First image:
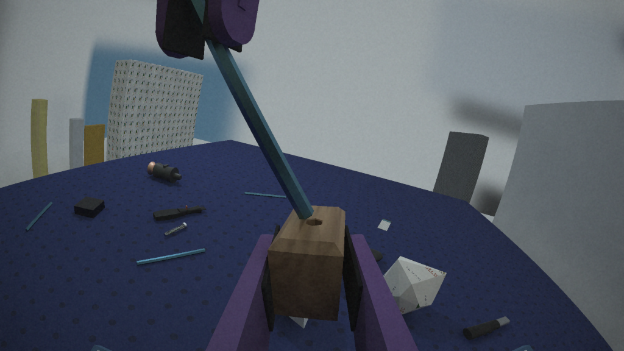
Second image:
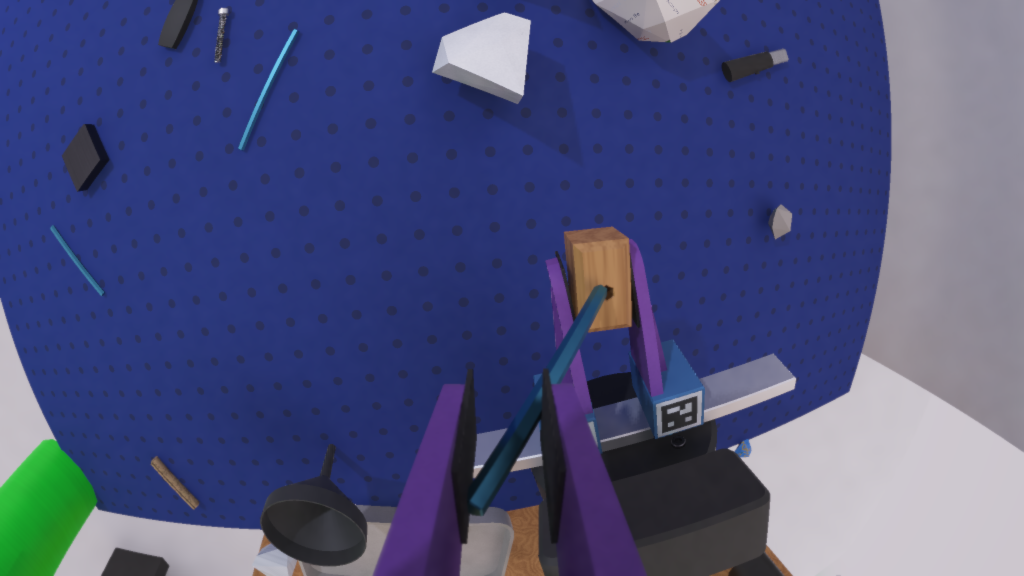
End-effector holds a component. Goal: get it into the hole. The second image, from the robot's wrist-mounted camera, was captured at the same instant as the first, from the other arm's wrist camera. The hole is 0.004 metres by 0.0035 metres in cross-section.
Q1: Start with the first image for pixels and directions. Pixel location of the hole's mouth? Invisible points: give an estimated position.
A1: (313, 221)
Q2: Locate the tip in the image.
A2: (307, 215)
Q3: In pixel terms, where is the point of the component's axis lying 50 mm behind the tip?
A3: (204, 19)
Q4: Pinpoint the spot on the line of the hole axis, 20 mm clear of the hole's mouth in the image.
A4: (315, 129)
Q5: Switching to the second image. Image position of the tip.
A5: (600, 290)
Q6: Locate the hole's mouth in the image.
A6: (606, 293)
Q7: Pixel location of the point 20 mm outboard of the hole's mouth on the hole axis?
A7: (628, 325)
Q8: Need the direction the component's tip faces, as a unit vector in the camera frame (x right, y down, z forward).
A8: [0.42, -0.44, 0.79]
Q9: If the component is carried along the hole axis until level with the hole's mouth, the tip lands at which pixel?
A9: (599, 289)
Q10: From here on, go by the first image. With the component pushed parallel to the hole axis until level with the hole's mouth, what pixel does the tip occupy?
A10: (307, 219)
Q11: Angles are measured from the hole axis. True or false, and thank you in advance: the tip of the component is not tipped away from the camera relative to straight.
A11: False
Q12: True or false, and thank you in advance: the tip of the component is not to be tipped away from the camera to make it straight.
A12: True
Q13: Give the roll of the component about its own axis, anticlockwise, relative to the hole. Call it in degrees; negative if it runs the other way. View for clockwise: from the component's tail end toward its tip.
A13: -7
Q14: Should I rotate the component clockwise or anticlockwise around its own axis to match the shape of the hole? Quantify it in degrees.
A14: Anticlockwise, 7°
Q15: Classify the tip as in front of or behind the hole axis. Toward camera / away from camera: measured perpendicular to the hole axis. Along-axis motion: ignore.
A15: Behind
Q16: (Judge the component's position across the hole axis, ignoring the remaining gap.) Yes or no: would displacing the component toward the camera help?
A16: Yes
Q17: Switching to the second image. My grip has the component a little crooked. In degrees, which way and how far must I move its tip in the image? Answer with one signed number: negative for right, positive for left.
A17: 26°
